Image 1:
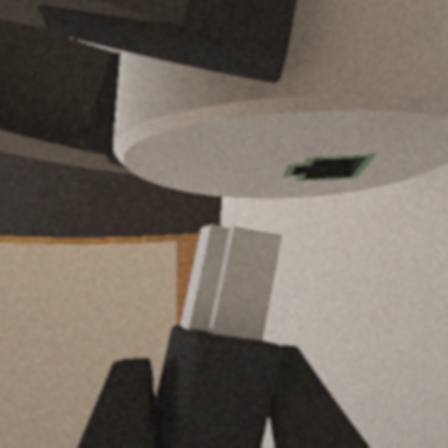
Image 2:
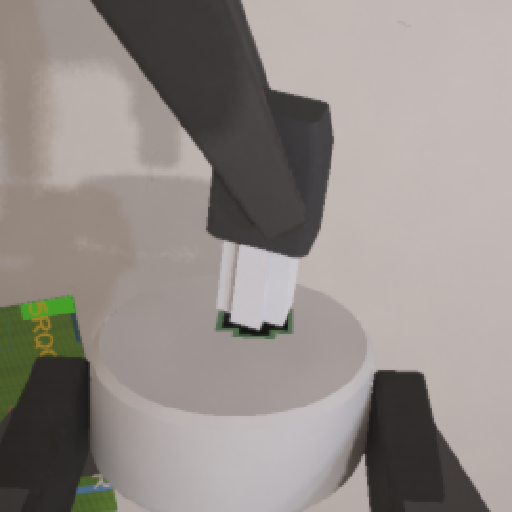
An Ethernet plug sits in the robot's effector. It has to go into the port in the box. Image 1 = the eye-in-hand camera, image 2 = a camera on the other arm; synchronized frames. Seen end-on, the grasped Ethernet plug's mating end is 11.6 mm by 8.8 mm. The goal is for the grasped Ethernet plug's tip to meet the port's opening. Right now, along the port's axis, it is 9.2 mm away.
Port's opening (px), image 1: (333, 168)
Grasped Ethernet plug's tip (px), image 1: (244, 232)
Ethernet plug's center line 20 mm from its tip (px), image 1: (217, 368)
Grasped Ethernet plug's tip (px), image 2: (255, 306)
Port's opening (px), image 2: (255, 319)
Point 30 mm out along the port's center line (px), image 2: (264, 166)
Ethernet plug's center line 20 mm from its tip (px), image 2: (267, 204)
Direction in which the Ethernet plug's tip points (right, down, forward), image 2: [-0.13, 0.93, 0.34]
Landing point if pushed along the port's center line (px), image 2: (251, 356)
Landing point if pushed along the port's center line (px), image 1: (244, 171)

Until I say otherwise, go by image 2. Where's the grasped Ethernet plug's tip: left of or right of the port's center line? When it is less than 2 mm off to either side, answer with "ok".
ok

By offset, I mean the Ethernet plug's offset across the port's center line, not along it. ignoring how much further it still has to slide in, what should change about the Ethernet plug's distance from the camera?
make it farther

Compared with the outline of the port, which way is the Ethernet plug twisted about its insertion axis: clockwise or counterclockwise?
It's twisted clockwise.

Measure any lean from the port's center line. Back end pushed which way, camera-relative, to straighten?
Away from the camera.

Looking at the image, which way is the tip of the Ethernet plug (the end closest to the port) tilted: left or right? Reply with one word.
left

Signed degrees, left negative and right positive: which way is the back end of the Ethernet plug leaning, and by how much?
+3°

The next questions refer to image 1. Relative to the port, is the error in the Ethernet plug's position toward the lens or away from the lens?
Toward the lens

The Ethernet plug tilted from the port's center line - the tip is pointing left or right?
Right
